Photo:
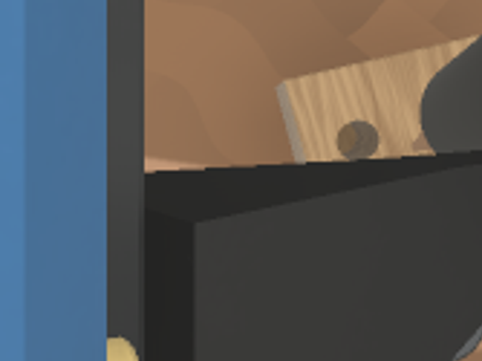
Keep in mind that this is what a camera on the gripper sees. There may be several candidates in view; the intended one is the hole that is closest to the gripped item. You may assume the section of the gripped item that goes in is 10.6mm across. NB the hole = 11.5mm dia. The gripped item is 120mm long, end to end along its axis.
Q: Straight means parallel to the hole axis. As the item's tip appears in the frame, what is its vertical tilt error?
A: Tip tilted down
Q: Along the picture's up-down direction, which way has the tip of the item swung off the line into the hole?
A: Downward
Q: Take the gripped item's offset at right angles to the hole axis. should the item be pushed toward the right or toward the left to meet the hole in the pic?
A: toward the left
